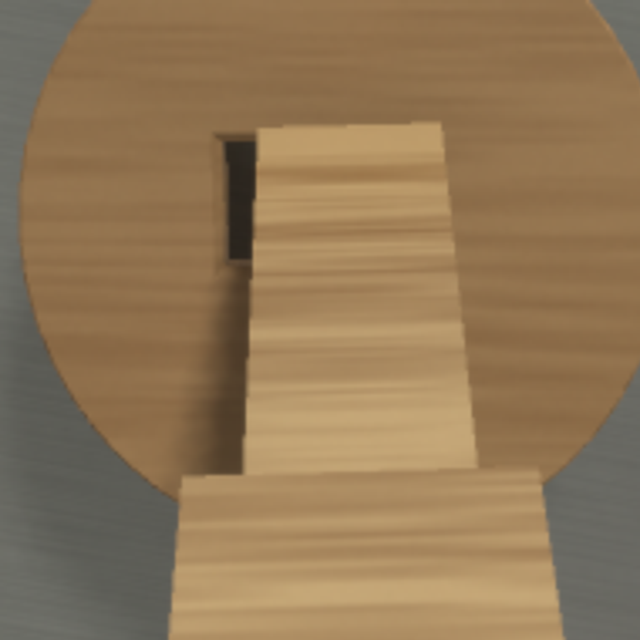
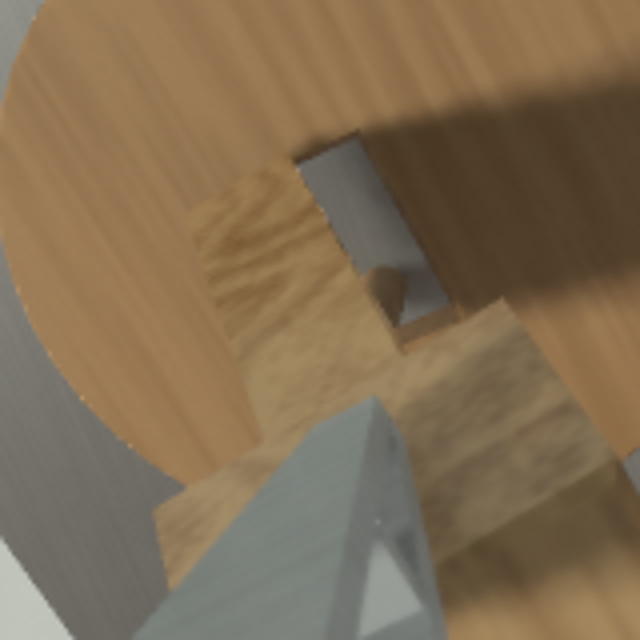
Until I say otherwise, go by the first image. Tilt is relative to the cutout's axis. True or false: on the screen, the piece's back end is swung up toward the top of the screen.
False

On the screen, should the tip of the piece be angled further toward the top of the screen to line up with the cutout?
No

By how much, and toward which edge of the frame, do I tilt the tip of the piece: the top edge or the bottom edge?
18.7° toward the bottom edge

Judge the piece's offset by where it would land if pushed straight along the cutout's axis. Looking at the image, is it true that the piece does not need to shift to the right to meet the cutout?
Yes

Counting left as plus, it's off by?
-3.5 mm

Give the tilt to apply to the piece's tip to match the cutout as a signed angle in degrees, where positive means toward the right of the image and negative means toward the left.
+2.9°

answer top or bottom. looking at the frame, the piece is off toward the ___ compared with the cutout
top

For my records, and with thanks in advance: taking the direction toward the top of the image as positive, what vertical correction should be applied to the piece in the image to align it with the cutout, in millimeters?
-3.5 mm
